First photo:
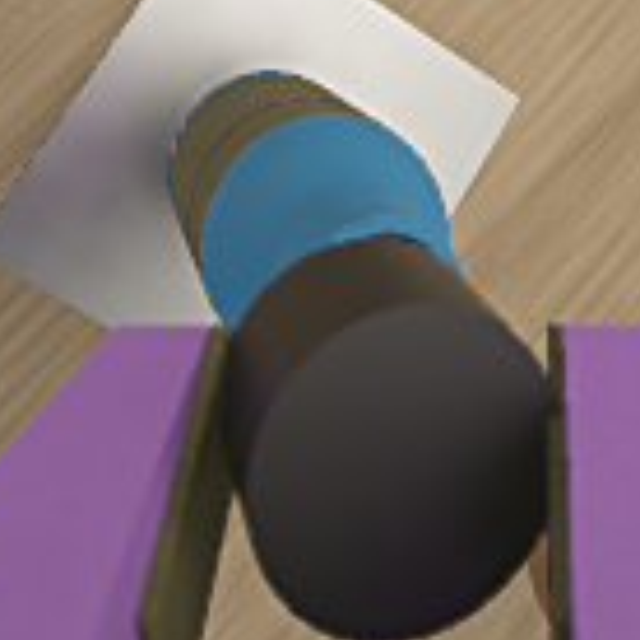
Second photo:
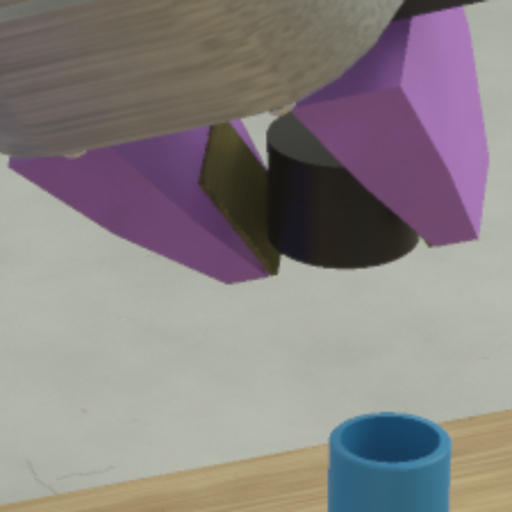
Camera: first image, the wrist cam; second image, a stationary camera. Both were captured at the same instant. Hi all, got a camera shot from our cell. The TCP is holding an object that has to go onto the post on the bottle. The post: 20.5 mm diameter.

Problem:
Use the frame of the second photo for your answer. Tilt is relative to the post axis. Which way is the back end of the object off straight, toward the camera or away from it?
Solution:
Toward the camera, by 3°.
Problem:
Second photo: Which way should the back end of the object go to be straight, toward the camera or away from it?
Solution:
Away from the camera, by 3°.
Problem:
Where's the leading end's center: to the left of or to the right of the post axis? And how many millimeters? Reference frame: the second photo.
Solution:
8.4 mm left
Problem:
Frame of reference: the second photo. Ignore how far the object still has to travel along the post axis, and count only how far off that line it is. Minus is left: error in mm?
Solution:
-8.4 mm
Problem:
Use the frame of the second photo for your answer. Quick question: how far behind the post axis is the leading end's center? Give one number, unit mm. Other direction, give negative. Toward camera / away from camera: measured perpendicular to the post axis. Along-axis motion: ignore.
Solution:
7.1
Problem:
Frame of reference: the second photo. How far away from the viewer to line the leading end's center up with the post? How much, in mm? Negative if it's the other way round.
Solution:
-7.1
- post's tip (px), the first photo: x=382, y=307
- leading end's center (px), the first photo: x=358, y=380
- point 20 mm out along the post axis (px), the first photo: x=428, y=363
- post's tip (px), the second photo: x=390, y=438
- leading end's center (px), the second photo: x=344, y=235
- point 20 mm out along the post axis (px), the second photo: x=393, y=330
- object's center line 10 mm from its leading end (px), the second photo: x=344, y=179
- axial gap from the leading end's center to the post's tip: 33.5 mm
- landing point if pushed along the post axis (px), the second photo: x=340, y=418
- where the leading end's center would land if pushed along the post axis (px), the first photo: x=293, y=281
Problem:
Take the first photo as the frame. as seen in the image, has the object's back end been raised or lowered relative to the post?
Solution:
it's been lowered.
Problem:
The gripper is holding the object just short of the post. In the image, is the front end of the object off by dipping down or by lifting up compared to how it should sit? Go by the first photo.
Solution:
up
